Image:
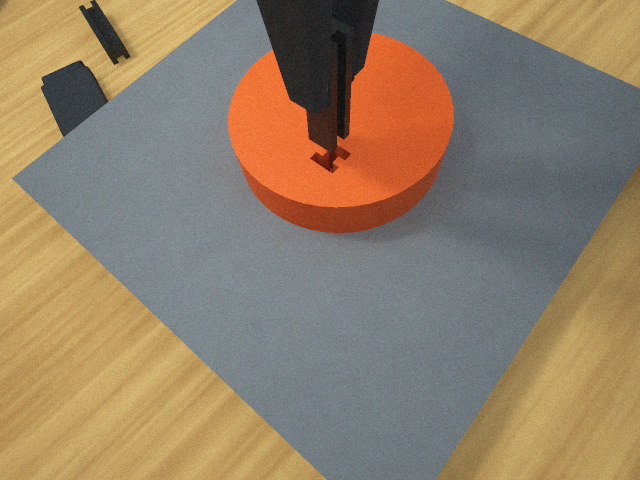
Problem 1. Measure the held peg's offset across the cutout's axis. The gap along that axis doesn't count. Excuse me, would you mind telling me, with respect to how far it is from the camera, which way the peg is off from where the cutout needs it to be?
Too far from the camera
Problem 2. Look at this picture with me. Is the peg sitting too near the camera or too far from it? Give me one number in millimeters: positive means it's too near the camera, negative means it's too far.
-3 mm
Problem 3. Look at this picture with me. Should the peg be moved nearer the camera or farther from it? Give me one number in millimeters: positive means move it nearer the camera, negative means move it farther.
+3 mm
